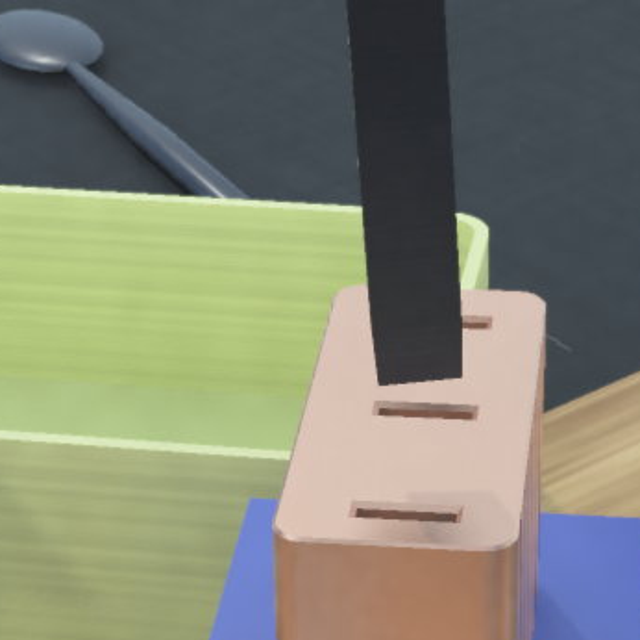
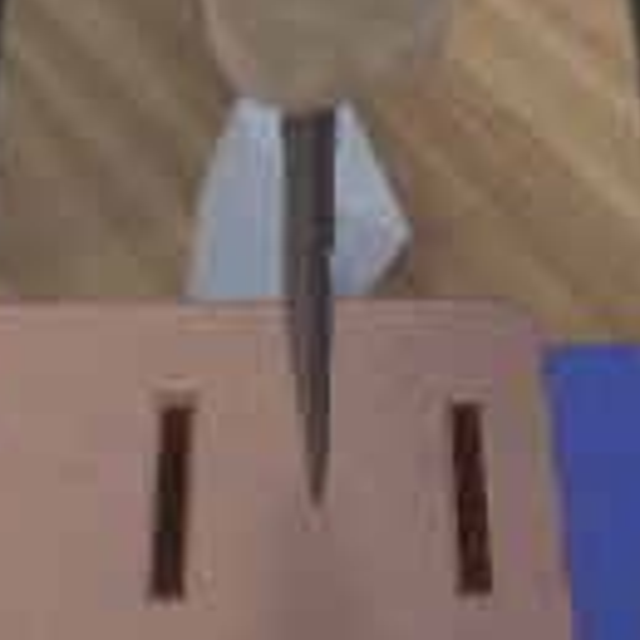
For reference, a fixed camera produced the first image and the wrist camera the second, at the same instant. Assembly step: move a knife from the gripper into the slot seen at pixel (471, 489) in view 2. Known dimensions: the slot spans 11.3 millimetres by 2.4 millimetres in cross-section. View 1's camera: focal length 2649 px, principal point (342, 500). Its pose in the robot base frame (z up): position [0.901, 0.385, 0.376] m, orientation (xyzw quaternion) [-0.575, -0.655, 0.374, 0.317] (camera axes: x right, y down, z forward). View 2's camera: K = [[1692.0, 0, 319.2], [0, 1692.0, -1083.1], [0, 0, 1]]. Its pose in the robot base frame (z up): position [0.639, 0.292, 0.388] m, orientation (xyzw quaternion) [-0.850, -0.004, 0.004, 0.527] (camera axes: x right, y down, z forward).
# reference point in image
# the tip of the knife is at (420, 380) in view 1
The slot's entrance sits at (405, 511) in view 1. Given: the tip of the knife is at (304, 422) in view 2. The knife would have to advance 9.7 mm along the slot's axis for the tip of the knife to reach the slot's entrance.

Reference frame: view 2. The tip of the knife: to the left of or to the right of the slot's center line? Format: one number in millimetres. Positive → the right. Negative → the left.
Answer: -13

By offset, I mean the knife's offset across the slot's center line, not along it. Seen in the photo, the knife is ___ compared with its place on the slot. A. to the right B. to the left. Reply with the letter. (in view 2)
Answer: B

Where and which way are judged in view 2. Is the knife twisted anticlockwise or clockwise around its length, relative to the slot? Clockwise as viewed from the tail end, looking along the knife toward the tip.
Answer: Anticlockwise

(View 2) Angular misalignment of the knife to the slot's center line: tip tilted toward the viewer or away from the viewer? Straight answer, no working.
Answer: Away

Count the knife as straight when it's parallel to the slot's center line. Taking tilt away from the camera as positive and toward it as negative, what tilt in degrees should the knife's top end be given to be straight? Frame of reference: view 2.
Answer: +3°

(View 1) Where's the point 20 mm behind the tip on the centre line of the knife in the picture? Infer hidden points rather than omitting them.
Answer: (409, 221)

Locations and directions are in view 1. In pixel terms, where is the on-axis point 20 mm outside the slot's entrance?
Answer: (405, 353)

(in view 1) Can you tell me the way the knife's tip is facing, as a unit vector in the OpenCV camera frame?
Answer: [0.07, 0.85, 0.52]

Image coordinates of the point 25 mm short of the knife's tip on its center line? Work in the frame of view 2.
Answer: (305, 263)

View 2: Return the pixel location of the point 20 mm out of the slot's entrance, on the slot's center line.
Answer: (481, 355)

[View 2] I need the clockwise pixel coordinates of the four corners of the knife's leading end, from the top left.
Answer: (288, 346), (296, 344), (321, 504), (312, 506)

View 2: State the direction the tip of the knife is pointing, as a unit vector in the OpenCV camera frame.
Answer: [-0.01, 0.87, 0.49]

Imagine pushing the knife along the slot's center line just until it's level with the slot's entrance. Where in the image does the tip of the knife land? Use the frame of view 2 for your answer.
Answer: (305, 485)

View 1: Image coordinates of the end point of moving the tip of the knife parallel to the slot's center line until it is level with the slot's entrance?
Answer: (419, 454)

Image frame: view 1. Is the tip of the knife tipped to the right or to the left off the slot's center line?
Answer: Right

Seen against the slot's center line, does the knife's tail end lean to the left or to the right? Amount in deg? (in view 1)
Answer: 3° left
